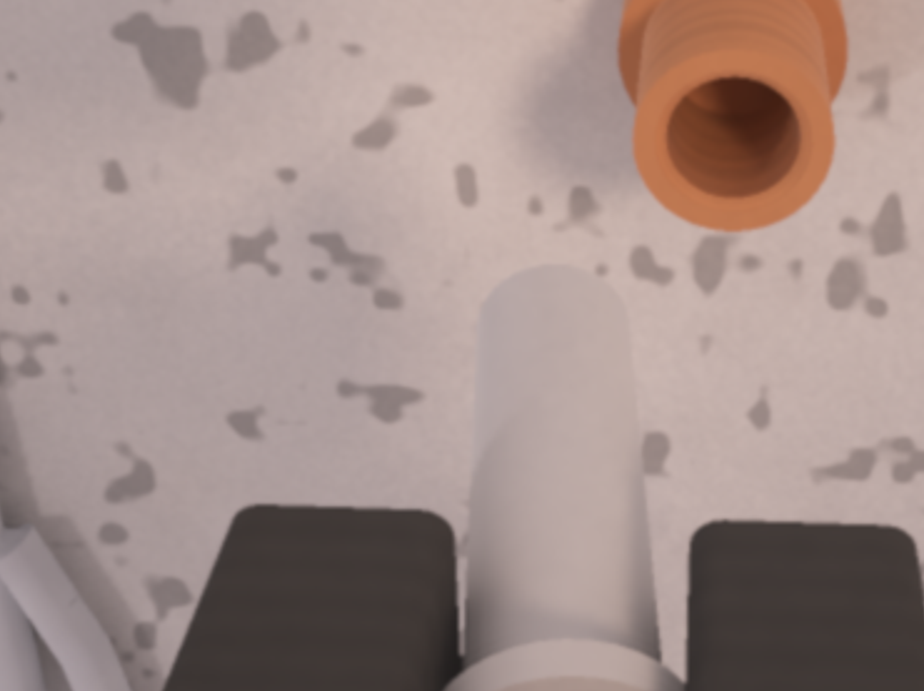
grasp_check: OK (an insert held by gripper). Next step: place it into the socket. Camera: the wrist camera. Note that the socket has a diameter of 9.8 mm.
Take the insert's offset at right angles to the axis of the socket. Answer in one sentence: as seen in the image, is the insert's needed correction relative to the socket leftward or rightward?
Its needed correction is rightward.
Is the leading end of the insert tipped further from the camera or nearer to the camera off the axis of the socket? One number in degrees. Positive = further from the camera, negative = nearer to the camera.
-1
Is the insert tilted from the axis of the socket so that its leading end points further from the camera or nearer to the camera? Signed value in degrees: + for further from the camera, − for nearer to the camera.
-1
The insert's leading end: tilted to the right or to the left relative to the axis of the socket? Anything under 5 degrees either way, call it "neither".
Left
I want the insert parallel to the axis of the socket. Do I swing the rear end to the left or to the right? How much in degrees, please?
Left, 6 degrees
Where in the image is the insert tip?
(553, 329)
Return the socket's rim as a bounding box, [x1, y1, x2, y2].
[665, 81, 801, 203]
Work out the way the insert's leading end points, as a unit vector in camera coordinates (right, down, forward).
[-0.07, -0.47, 0.88]
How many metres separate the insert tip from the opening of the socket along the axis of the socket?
0.0273 m
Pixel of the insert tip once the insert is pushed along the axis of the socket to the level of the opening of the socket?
(587, 126)
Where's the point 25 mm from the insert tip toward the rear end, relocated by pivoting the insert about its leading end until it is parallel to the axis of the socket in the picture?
(502, 630)
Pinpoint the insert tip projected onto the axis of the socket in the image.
(735, 349)
